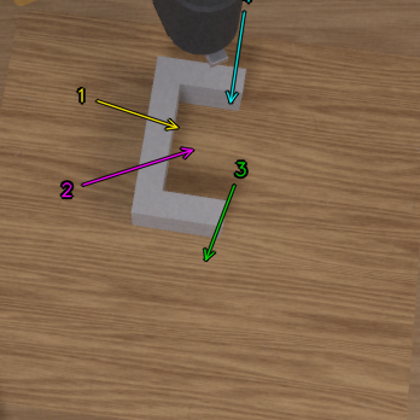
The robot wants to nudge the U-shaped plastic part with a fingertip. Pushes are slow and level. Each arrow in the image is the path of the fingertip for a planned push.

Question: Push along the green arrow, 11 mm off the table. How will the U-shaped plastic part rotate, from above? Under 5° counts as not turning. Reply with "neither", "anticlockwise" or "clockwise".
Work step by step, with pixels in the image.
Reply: The push goes from [234, 185] to [206, 259].
In the image, it goes mostly down.
The center of mass is at [177, 145].
The push's line passes right of the center of mass.
Pushing down, right of the center of mass, turns it clockwise.
Answer: clockwise
